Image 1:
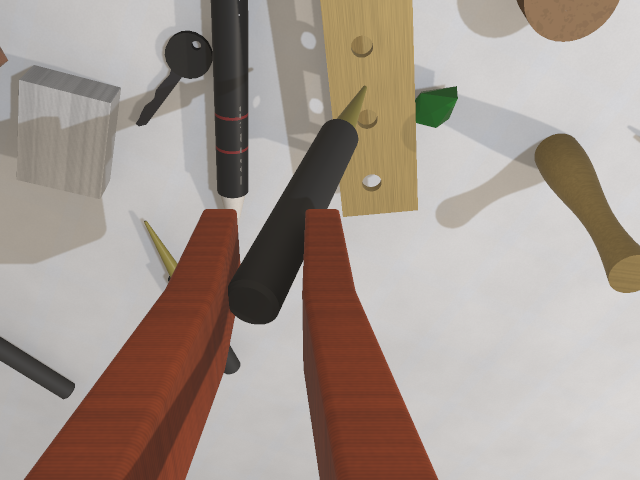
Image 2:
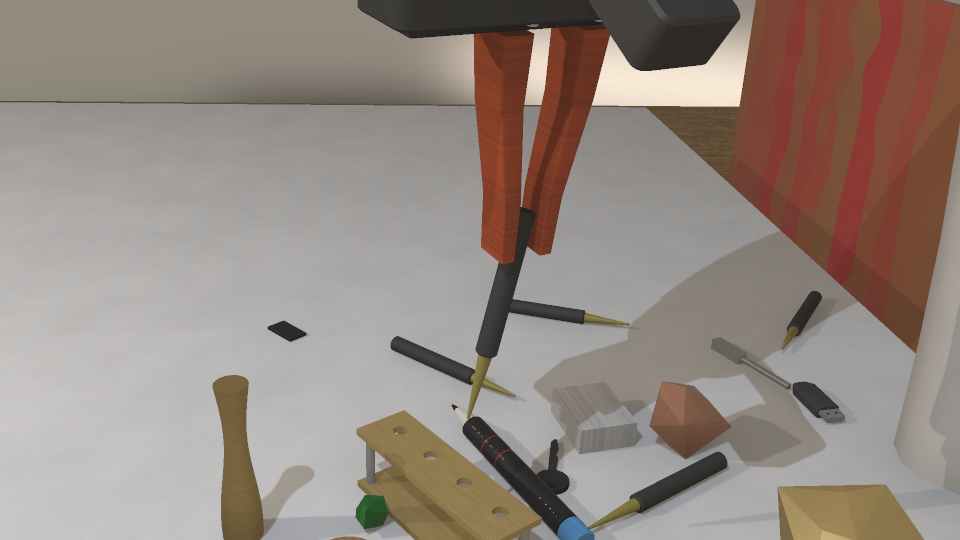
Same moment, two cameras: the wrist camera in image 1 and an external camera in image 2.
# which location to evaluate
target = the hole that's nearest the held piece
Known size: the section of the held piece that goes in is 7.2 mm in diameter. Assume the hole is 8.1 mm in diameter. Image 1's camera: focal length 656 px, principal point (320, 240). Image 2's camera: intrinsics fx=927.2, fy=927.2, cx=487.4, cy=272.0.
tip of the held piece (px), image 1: (364, 87)
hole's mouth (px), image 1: (362, 46)
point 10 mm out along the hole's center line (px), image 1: (363, 56)
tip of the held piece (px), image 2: (468, 418)
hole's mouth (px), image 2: (464, 482)
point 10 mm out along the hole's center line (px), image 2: (464, 466)
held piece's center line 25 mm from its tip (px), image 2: (480, 372)
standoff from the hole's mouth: 38 mm
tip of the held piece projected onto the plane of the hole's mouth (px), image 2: (465, 481)
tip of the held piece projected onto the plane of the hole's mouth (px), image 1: (359, 47)
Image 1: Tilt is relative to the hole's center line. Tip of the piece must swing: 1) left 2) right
1
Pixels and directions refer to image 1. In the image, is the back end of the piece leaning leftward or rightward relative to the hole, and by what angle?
Leftward, 14°
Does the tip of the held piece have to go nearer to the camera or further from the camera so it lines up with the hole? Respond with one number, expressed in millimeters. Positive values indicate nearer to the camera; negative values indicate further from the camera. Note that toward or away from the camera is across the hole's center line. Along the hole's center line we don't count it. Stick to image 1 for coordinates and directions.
0
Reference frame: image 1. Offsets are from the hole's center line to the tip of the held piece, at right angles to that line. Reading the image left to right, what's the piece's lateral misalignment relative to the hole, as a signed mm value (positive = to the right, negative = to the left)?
-1 mm
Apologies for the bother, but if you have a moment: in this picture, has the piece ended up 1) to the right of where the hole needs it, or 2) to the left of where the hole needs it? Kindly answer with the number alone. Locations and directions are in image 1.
2
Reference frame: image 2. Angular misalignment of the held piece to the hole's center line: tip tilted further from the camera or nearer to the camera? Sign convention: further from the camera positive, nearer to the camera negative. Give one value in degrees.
-8
